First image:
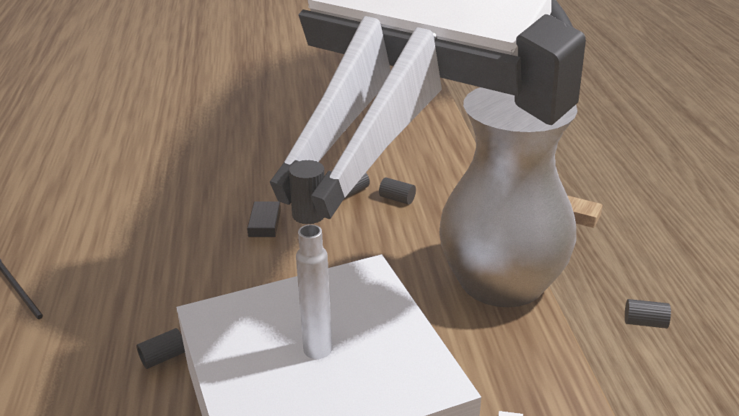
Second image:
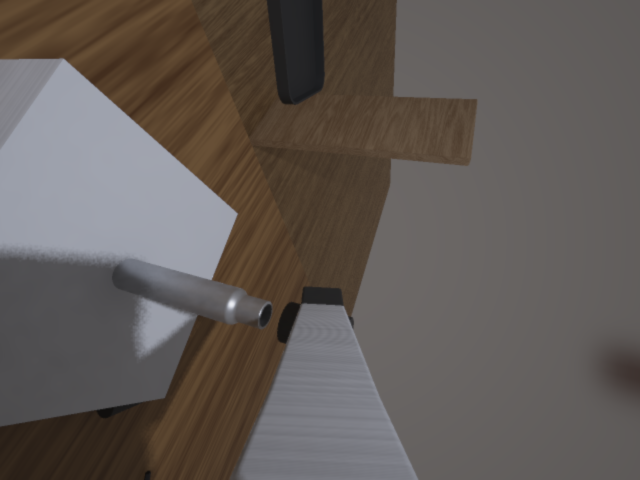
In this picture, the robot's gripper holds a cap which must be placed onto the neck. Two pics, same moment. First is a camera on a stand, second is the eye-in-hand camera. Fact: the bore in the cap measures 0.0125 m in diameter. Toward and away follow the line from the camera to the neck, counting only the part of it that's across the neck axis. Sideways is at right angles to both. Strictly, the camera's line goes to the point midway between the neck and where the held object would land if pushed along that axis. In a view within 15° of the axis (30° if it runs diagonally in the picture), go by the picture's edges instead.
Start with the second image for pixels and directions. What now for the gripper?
It's lined up and straight, so slide it straight on.

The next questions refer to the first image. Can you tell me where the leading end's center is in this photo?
[309, 214]

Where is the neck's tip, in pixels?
[309, 230]

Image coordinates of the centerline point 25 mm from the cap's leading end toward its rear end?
[306, 171]

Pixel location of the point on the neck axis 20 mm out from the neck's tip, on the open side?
[307, 197]

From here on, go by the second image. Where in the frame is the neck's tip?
[266, 315]

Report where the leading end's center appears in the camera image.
[286, 321]

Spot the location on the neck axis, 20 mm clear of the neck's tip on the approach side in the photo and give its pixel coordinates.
[309, 328]

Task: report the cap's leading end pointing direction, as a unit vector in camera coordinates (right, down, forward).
[-0.93, -0.17, 0.32]

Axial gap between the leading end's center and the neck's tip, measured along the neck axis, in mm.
9.8 mm

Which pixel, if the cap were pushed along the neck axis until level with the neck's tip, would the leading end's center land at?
[265, 315]

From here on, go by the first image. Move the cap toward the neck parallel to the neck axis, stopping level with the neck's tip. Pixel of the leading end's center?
[310, 230]

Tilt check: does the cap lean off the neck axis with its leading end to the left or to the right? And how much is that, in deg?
left, 1°
